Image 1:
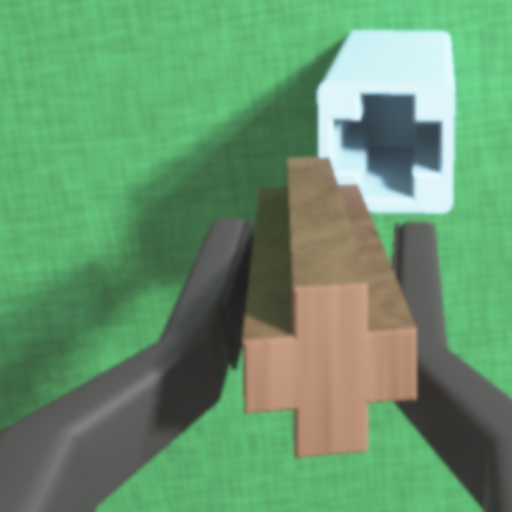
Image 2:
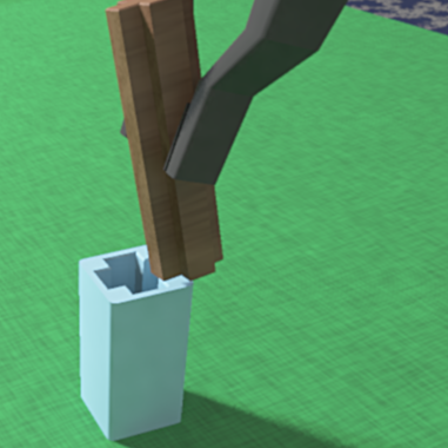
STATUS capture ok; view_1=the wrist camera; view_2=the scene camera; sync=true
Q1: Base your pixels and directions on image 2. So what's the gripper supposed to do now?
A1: Tilt the held cross-shaped peg's back end 11.8° right and 5.8° towards the camera, pivoting on its tip. Shift the held cross-shaped peg 1.81 cm left and 1.00 cm away from the camera. Then push it straight in.

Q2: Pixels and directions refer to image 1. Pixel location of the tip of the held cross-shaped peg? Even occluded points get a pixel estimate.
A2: [309, 205]

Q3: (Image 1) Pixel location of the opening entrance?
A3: [386, 147]

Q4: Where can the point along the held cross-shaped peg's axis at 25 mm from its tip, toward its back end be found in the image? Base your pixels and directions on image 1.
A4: [313, 237]

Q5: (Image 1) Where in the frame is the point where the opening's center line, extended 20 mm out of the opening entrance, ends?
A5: [380, 177]

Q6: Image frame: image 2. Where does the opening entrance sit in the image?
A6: [134, 272]

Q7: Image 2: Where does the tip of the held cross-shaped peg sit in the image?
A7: [187, 267]

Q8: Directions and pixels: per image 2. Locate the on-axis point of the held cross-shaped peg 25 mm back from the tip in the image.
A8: [176, 197]

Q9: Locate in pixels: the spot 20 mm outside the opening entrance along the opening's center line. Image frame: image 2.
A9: [136, 221]

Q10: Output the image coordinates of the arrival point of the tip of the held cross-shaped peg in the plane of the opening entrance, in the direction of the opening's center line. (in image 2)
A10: [185, 288]

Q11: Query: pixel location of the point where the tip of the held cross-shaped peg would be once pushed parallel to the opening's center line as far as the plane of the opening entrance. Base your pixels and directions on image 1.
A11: [314, 191]

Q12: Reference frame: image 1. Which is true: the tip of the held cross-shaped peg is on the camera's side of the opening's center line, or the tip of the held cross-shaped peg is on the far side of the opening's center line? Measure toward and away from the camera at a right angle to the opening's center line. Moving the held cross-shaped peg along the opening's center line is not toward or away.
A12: Far side

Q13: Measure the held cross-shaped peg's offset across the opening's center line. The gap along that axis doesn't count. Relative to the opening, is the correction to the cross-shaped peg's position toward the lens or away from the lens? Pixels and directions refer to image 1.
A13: Toward the lens

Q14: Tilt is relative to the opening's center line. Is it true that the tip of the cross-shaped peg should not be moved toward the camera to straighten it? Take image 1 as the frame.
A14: No
